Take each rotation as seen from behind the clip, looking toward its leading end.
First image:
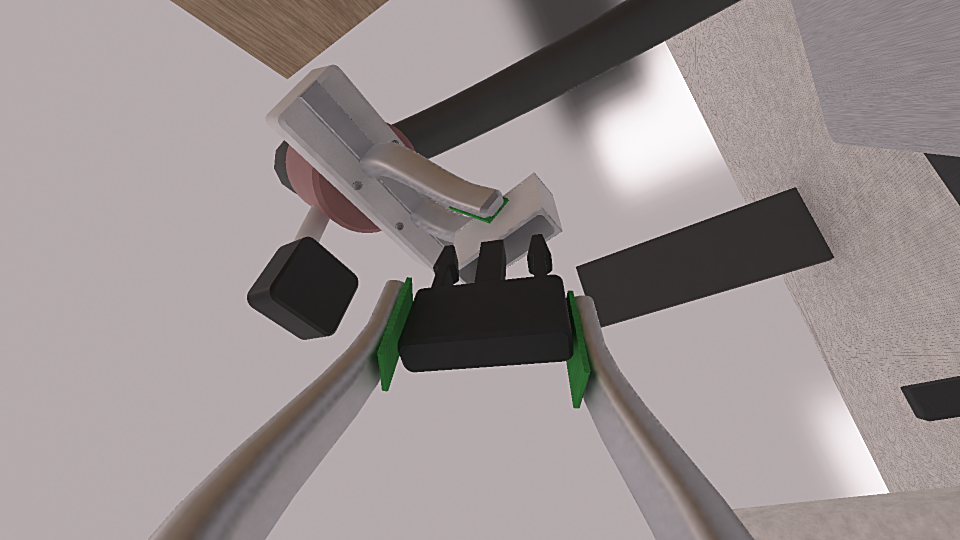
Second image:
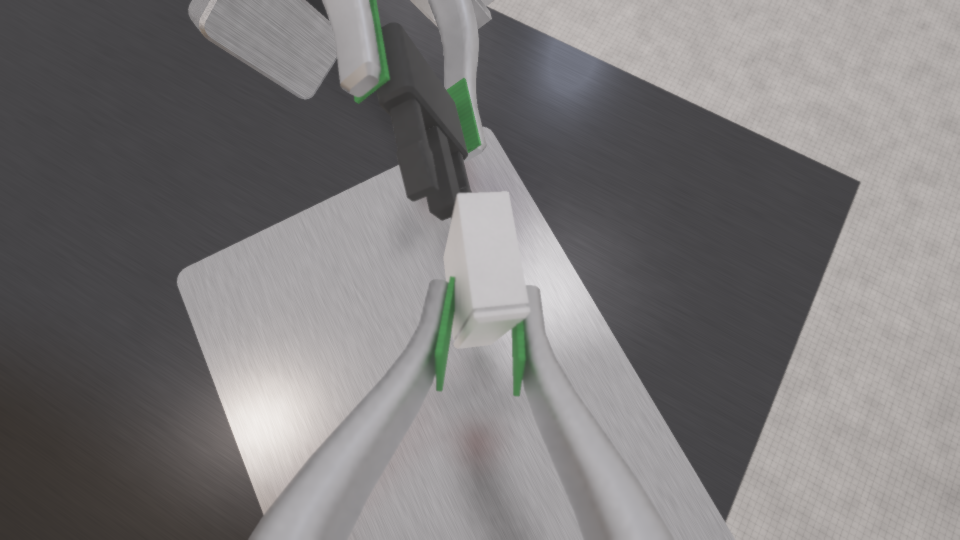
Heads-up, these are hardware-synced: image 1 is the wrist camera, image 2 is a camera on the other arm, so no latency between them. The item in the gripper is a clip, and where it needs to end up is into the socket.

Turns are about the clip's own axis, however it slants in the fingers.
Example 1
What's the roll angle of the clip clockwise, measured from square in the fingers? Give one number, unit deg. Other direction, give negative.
-13
